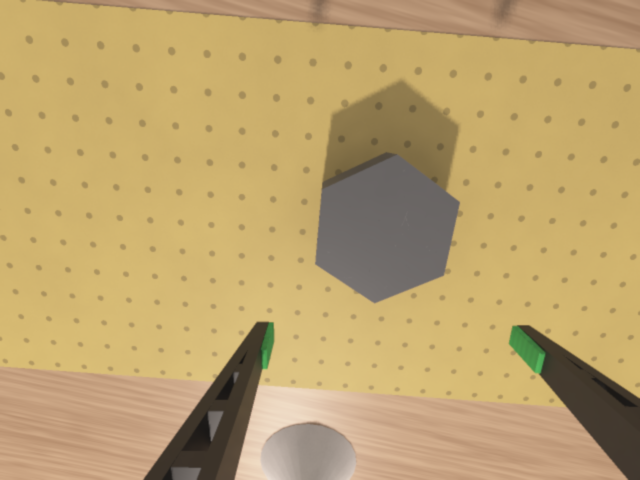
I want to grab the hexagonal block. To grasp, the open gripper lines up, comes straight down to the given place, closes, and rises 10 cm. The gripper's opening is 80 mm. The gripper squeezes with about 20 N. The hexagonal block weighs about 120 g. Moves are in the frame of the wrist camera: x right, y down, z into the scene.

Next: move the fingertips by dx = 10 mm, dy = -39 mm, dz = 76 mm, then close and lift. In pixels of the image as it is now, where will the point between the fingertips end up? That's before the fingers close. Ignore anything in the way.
[380, 227]

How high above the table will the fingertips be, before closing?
12 mm

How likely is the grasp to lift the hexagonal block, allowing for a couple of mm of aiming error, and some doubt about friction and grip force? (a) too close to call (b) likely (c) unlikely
b

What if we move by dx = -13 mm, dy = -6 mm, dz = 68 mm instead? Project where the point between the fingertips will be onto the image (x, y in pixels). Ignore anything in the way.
[340, 287]

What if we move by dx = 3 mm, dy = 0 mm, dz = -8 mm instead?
[406, 339]

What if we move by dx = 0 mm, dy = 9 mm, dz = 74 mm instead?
[362, 310]

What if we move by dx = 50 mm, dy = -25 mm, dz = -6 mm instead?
[549, 259]
